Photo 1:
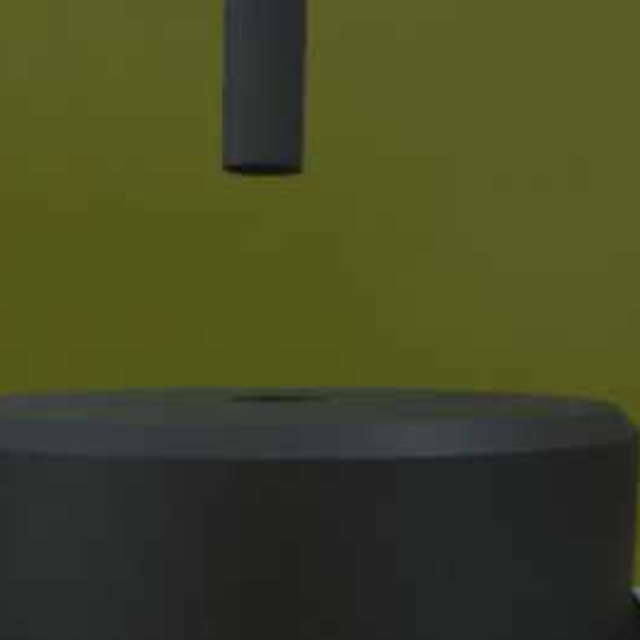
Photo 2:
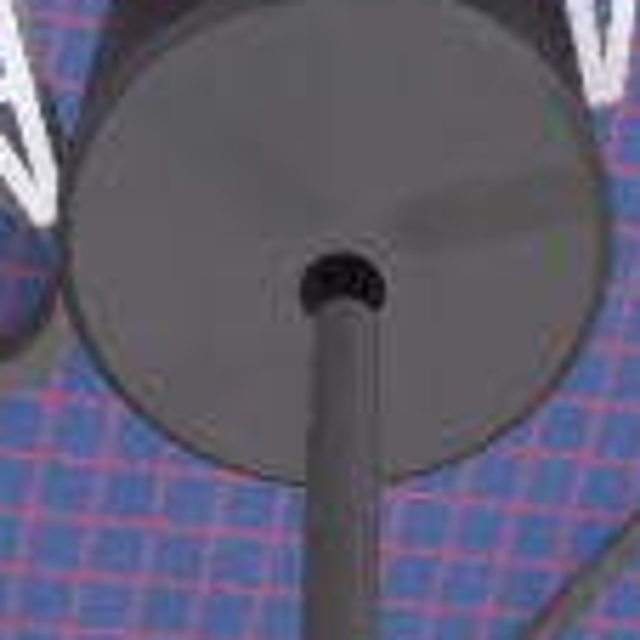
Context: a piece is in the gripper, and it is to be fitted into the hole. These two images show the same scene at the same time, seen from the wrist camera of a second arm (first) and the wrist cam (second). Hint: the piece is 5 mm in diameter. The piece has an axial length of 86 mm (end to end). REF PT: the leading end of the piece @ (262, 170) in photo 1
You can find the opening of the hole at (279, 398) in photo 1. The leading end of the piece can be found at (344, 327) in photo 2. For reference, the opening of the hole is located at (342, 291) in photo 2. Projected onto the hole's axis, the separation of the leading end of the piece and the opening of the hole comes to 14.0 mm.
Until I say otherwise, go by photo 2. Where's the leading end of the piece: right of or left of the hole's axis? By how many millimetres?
0.2 mm right
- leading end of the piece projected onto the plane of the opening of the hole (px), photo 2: (344, 250)
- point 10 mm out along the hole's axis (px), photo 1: (279, 241)

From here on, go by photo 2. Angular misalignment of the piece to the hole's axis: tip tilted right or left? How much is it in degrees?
0°
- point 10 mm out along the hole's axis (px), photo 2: (342, 347)
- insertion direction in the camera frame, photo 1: [0.00, 0.98, 0.22]
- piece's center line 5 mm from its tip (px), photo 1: (264, 84)

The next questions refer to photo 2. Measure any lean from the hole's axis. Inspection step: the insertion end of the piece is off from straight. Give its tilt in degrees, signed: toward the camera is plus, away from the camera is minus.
4°
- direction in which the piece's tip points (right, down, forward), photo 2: [0.01, -0.48, 0.88]
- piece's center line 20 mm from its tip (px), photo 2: (342, 475)

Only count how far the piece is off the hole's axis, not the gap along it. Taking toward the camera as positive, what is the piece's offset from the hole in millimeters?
3.6 mm
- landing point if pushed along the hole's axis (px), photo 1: (262, 401)

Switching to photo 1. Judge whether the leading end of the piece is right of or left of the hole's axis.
left

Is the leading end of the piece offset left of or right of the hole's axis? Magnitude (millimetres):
1.1 mm left

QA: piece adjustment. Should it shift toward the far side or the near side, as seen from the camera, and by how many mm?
Far side, 3.5 mm

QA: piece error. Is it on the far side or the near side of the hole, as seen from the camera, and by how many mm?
Near side, 3.5 mm
